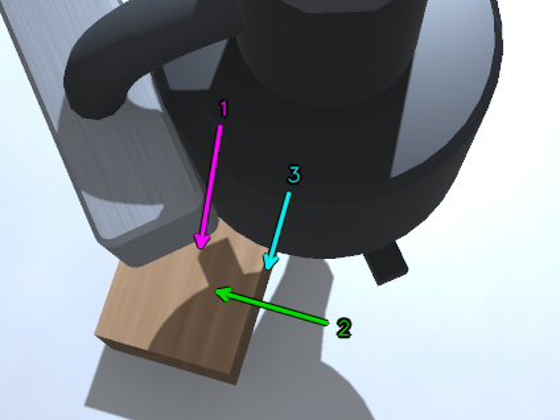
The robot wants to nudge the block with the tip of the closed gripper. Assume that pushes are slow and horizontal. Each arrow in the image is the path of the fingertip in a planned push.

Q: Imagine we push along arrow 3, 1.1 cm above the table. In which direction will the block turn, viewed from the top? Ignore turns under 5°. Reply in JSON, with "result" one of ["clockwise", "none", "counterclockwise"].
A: {"result": "clockwise"}
